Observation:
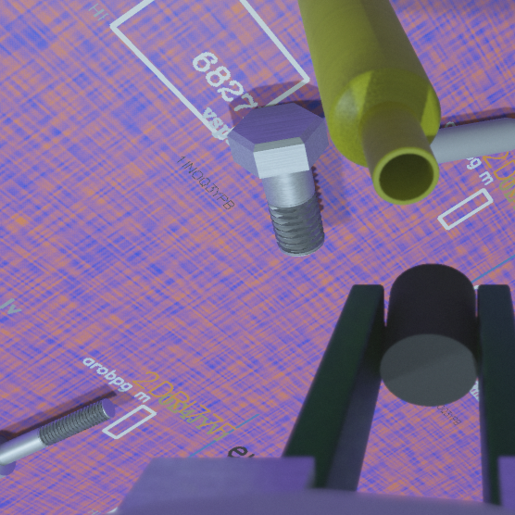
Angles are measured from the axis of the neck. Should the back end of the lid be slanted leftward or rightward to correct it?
It should be slanted rightward.

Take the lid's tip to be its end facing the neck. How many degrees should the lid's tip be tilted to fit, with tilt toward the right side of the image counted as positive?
-13°

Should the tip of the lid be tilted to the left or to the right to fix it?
The tip should be tilted to the left.

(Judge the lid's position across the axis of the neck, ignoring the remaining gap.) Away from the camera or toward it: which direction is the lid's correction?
Toward the camera.

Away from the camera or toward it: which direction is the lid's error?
Away from the camera.

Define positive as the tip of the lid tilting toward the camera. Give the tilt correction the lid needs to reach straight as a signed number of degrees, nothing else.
7
